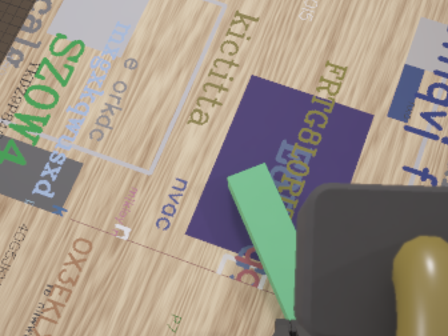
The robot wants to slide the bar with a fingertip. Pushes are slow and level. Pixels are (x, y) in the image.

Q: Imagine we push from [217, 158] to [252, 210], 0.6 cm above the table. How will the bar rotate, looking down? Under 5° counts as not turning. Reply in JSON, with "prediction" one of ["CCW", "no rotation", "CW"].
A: {"prediction": "no rotation"}
